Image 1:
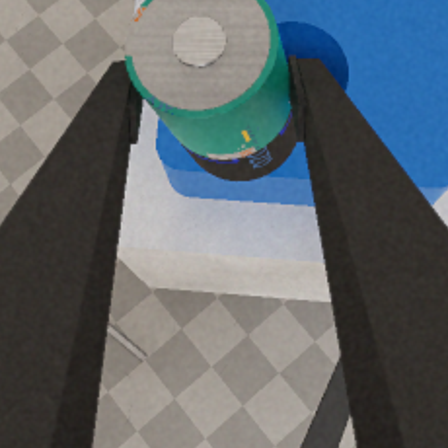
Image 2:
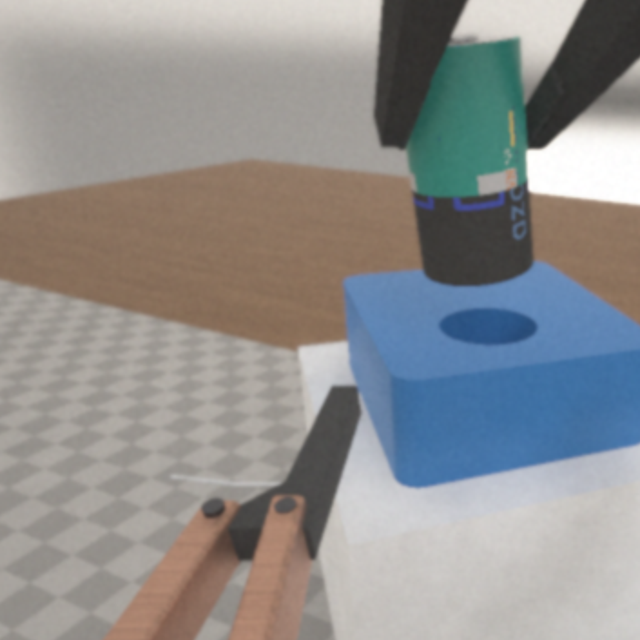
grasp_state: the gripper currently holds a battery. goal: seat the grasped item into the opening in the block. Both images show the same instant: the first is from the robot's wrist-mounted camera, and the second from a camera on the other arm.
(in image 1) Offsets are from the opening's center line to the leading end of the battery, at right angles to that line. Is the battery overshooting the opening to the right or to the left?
left

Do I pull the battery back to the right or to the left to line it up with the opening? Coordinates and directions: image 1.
right

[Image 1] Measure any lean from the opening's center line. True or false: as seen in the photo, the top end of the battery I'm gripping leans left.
True

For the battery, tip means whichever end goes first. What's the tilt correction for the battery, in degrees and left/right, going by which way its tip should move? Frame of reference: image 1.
7° left

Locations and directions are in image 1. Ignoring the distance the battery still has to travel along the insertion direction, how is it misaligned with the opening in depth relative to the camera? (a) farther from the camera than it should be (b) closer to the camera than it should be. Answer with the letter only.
b

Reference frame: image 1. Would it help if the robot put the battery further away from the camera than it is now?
Yes

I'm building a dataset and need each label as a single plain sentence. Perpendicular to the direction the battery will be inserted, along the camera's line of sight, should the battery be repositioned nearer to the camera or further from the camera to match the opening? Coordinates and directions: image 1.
It should be repositioned further from the camera.
